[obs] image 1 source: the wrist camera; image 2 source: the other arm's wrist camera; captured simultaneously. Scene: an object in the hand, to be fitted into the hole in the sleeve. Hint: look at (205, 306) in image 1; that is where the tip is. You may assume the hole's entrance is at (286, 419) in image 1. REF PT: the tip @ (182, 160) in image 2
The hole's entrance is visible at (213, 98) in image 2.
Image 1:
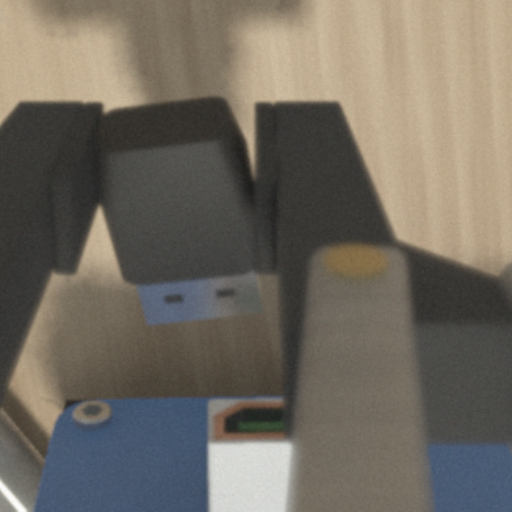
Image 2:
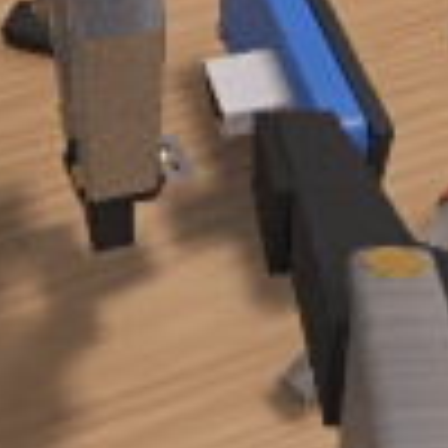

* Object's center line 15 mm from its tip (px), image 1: (184, 216)
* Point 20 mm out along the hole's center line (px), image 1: (288, 265)
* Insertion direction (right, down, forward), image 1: [0.00, 0.94, 0.34]
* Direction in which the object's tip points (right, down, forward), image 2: [0.88, -0.09, 0.48]
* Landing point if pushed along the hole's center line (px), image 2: (222, 152)
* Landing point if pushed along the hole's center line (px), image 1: (207, 377)

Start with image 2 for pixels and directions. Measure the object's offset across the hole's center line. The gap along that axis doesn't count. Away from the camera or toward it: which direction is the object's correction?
Toward the camera.

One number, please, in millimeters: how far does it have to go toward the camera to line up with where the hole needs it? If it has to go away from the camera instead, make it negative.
+1.4 mm

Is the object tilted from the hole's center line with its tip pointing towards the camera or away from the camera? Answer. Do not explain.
Away

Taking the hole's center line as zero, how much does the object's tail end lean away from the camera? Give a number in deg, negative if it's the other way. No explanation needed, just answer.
-20

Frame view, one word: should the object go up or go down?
up

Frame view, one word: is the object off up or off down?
down

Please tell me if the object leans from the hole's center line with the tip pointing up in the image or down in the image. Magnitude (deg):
5° down

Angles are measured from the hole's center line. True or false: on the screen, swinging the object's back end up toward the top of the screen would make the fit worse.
True

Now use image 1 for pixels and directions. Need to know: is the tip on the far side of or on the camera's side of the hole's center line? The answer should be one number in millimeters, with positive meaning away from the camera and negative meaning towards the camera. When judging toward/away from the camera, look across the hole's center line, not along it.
9.2
